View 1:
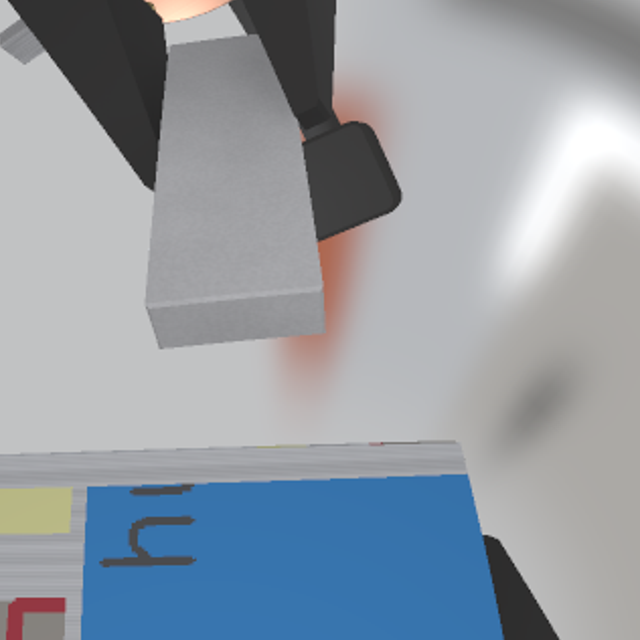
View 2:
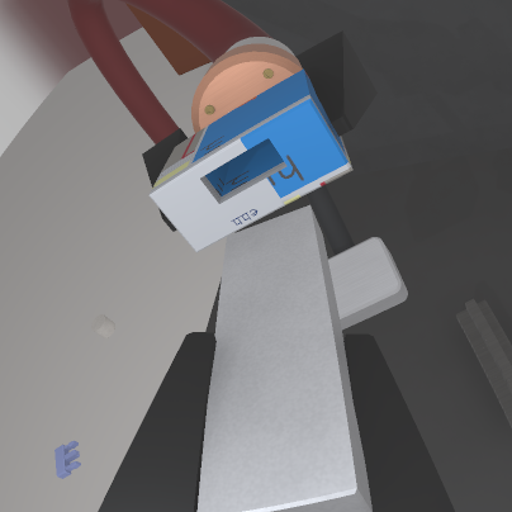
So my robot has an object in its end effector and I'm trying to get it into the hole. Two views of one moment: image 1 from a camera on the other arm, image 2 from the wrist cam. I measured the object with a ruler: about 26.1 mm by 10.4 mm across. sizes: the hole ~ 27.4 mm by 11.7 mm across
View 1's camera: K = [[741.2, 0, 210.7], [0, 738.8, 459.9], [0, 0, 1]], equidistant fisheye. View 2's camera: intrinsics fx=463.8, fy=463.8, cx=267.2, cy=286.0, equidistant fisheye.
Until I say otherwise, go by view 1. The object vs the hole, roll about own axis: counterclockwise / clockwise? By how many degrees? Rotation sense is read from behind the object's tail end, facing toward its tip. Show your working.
Across its tip, its midline runs from (155, 329) to (321, 313)
Matched to the hole, that would run from (154, 321) to (320, 321)
So it's rolled about 9° clockwise
Final answer: Clockwise, 9°
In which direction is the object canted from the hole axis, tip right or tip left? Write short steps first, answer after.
Tip at (237, 320)
50 mm back along its center line: (231, 137)
If it were straight, that would be at (222, 138)
The difference has a component of 9.8 px right
At about 5.11 px/mm, that's 9.8 / 5.11 = 1.9 mm
Its tail end leans asin(1.9 / 50) = 2° that way, so its tip points left
Final answer: Left
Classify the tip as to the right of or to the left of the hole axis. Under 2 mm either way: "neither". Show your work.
Tip at (237, 320), hole at (211, 514)
Gap along the axis ≈ 25.5 mm
Pushed straight in, it lands at (249, 466)
Its miss has a component of 40.5 px right
Scale that way ≈ 7.32 px/mm
Offset = 40.5 / 7.32 = 5.5 mm
Final answer: Right
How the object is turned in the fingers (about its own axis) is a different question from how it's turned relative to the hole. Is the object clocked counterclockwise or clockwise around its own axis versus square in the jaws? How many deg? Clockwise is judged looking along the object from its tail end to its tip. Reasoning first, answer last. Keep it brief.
Across its tip, its midline runs from (155, 329) to (321, 313)
Square in the fingers, that would run from (168, 348) to (313, 291)
So it's rolled about 23° counterclockwise
Final answer: Counterclockwise, 23°
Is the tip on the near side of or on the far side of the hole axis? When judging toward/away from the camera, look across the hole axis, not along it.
Near side
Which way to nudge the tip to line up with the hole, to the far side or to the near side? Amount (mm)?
Far side, 12.6 mm
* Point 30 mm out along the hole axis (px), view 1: (204, 354)
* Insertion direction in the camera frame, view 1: [0.04, 0.85, -0.53]
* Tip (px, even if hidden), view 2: (274, 233)
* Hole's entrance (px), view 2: (242, 172)
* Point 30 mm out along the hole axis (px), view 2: (235, 216)
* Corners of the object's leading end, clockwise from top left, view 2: (229, 236), (309, 206), (320, 232), (242, 260)
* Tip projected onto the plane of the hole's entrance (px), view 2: (275, 194)
